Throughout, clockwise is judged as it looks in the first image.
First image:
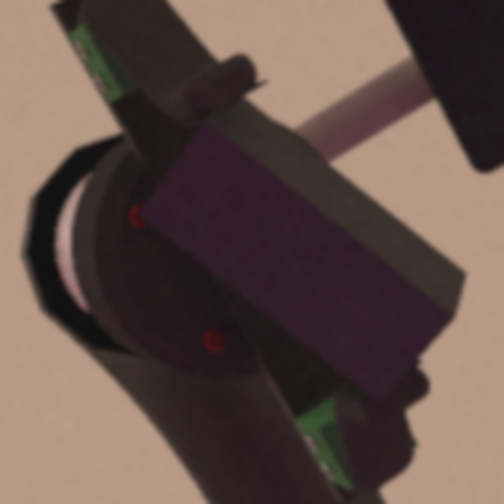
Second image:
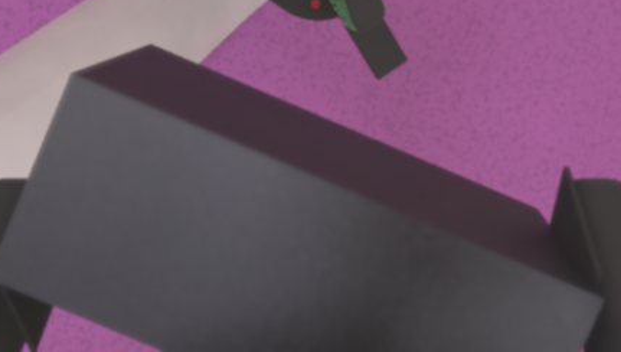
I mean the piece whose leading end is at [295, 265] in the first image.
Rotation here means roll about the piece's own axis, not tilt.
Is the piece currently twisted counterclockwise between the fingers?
yes

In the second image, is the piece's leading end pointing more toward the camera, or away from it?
away
